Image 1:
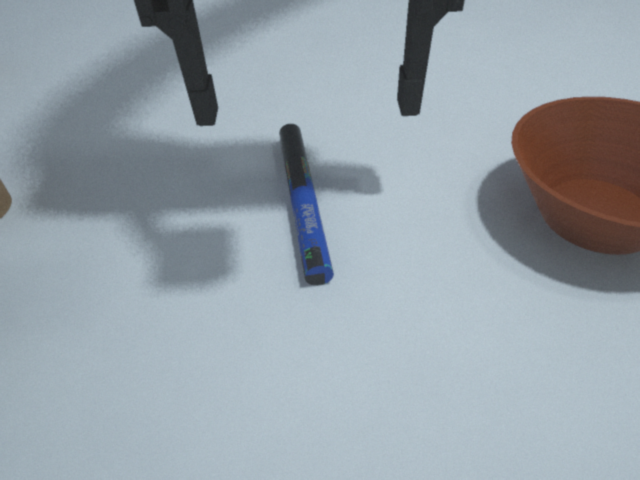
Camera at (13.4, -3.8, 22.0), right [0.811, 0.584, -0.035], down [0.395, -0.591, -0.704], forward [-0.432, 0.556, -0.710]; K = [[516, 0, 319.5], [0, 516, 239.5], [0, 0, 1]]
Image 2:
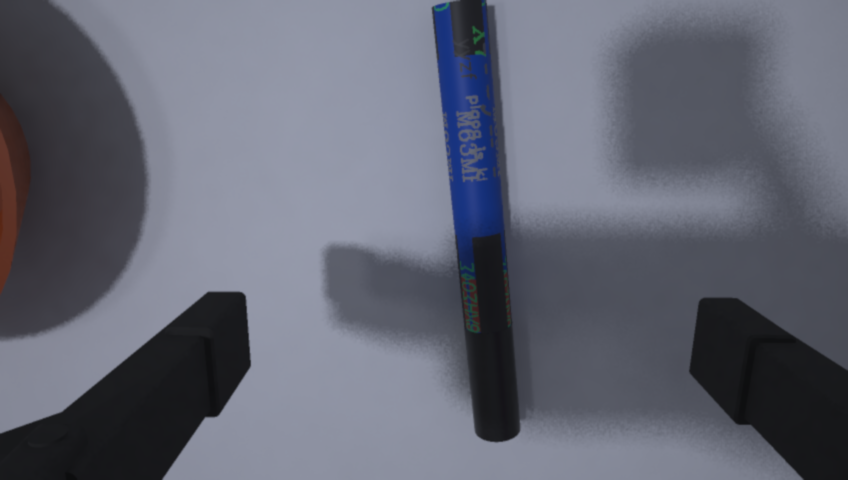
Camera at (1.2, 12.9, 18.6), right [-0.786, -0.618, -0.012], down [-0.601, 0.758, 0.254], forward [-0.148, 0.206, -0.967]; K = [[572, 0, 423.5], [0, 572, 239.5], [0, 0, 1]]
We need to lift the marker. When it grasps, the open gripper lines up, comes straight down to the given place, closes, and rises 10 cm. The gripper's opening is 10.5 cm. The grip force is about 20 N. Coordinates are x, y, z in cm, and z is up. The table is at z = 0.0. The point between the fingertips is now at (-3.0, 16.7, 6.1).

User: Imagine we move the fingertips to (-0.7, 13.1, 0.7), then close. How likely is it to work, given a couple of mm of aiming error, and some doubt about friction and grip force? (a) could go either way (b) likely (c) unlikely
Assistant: b
